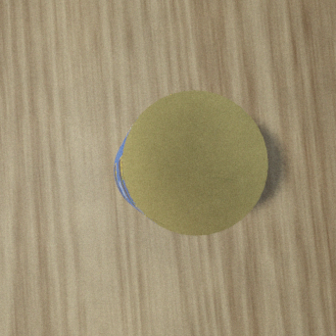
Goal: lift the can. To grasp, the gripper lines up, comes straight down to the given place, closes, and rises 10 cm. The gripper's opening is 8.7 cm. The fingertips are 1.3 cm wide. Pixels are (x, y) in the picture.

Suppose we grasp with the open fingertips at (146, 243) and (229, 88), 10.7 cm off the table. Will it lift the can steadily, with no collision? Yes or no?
Yes
